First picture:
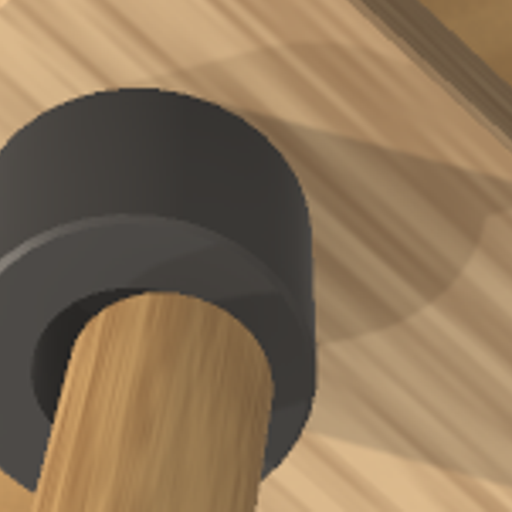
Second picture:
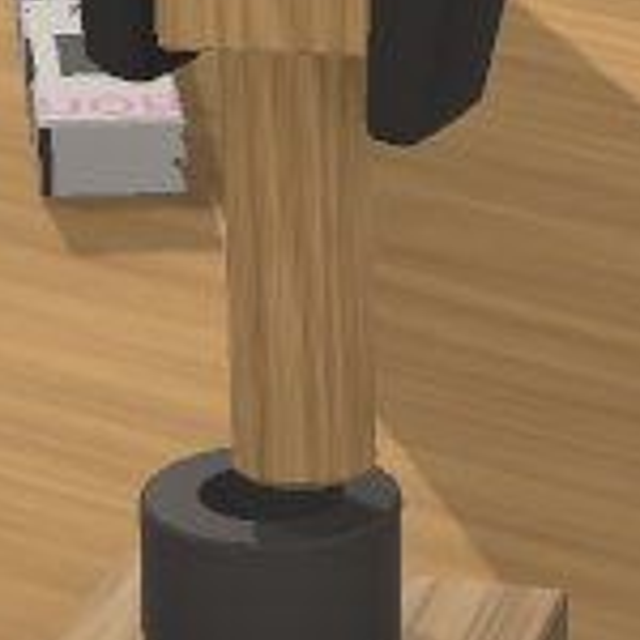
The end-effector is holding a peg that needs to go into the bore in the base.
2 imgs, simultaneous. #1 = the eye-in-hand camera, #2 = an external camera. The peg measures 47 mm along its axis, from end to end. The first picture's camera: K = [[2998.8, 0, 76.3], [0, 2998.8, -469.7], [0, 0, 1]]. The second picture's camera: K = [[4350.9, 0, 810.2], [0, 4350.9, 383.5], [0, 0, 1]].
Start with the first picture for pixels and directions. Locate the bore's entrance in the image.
(133, 375)
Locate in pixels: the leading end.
(171, 374)
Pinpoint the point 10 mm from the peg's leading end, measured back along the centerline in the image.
(150, 479)
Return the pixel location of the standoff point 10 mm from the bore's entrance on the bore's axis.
(127, 484)
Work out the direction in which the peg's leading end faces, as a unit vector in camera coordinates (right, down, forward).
[0.14, -0.31, 0.94]
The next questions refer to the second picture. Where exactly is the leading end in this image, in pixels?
(305, 470)
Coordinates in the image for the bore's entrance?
(271, 492)
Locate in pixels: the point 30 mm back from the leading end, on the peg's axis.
(295, 114)
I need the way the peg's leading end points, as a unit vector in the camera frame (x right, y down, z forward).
[-0.01, 0.96, 0.28]
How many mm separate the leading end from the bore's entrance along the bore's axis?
2.4 mm
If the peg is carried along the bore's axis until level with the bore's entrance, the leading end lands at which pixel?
(305, 497)
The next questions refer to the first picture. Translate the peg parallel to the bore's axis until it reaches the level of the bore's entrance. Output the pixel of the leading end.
(172, 349)
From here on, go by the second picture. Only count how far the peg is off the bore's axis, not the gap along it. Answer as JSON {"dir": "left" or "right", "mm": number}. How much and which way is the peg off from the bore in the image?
{"dir": "right", "mm": 2.8}
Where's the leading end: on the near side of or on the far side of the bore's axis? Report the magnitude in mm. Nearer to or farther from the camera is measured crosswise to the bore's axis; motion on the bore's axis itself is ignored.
near side, 1.0 mm
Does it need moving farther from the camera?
Yes.
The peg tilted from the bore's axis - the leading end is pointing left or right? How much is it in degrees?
right, 1.1°
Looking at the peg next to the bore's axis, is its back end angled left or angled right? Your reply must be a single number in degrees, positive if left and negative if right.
1.1
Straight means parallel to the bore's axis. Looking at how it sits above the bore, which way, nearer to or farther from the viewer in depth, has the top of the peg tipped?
Away from the viewer
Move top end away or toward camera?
toward
